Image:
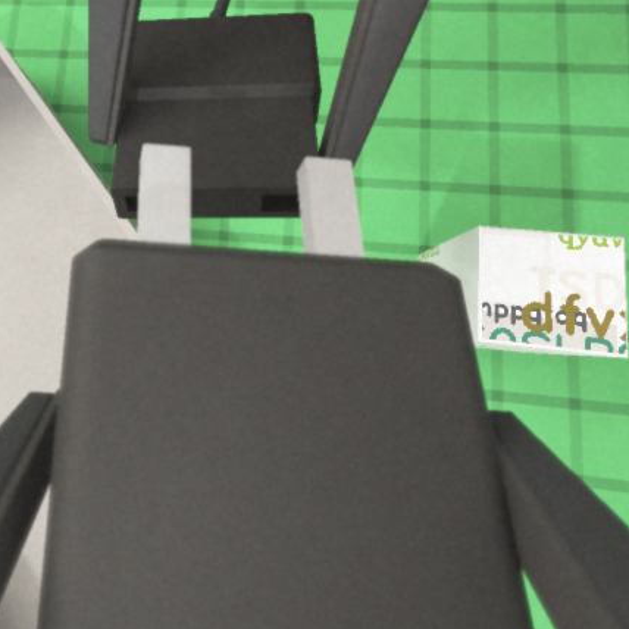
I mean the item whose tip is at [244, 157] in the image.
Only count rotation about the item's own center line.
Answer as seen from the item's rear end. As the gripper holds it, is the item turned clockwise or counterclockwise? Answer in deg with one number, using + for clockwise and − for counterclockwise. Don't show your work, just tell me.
13
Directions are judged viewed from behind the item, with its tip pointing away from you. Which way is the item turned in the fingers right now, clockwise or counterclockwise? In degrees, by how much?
Clockwise, 13°
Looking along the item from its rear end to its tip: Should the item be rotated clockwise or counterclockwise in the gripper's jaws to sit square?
Counterclockwise
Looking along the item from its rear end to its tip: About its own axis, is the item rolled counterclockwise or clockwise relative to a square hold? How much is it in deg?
Clockwise, 13°
